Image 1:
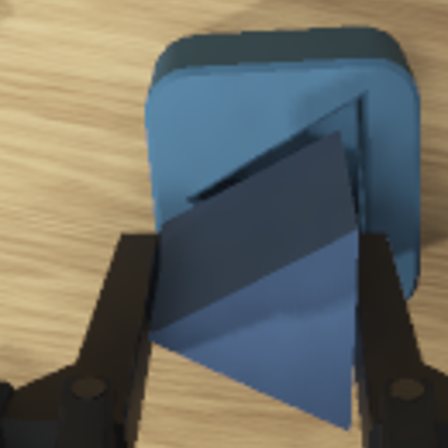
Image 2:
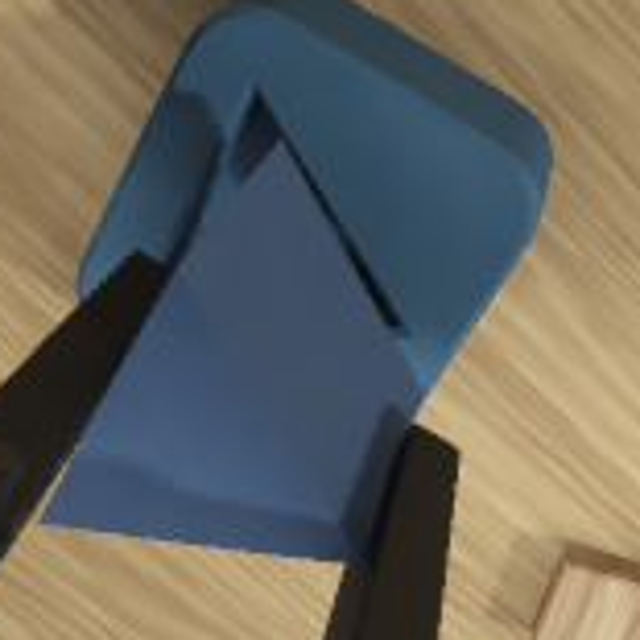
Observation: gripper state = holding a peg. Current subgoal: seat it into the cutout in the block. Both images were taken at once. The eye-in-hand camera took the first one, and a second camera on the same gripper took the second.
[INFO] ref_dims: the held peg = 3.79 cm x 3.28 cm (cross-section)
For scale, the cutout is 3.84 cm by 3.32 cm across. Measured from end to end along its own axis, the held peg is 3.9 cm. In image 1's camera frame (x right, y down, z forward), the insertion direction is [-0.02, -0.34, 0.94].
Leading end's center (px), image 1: (278, 223)
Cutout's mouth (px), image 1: (308, 193)
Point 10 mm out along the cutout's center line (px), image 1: (310, 216)
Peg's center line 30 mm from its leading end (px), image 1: (282, 308)
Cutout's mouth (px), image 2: (260, 250)
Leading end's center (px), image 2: (281, 301)
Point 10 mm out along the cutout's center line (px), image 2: (239, 280)
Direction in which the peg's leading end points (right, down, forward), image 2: [0.03, -0.48, 0.88]
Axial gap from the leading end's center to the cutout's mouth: 10.6 mm
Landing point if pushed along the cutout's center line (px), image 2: (301, 268)
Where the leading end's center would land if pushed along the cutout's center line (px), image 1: (277, 198)
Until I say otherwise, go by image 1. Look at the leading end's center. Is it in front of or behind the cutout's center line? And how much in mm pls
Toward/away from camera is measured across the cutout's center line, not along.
Behind, 0.6 mm
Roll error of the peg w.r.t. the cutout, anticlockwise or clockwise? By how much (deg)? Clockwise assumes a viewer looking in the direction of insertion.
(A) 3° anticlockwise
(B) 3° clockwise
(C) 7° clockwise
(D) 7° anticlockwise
B
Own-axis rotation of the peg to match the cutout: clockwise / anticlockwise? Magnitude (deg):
Anticlockwise, 3°
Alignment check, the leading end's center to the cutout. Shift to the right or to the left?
Right
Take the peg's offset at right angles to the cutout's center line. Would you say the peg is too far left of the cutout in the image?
Yes
